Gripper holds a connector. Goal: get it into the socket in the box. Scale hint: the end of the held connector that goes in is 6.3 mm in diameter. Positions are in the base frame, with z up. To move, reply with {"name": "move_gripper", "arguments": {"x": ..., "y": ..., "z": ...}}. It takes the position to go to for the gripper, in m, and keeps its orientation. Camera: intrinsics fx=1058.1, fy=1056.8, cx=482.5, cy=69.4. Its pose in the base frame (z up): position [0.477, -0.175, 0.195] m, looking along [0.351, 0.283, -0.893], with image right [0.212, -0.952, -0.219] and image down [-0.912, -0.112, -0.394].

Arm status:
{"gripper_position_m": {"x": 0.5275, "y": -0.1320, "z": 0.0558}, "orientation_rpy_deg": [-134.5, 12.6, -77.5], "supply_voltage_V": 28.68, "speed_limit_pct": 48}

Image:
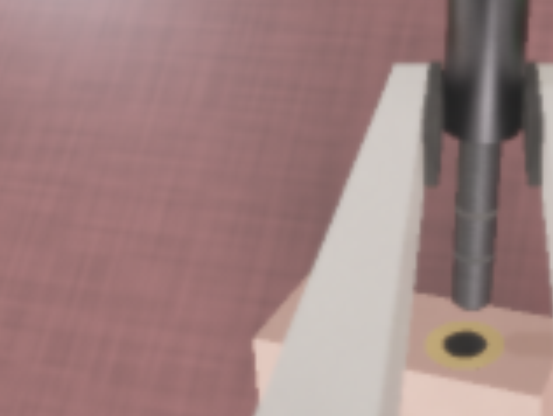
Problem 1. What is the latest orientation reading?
[-134.5, 12.6, -77.5]
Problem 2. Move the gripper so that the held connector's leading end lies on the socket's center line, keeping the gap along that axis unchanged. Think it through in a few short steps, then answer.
Now at {"x": 0.5275, "y": -0.1320, "z": 0.0558}
Move by {"x": -0.0006, "y": 0.0008, "z": 0.0006}
x: 0.5275 - 0.0006 = 0.5269
y: -0.1320 + 0.0008 = -0.1312
z: 0.0558 + 0.0006 = 0.0564
Answer: {"name": "move_gripper", "arguments": {"x": 0.5269, "y": -0.1312, "z": 0.0564}}
